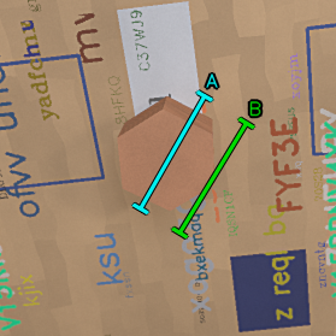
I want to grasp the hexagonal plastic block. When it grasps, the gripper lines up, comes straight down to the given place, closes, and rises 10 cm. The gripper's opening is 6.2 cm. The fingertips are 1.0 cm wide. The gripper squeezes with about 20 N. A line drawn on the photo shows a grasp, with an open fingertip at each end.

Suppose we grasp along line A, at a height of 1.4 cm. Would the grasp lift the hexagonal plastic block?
Yes
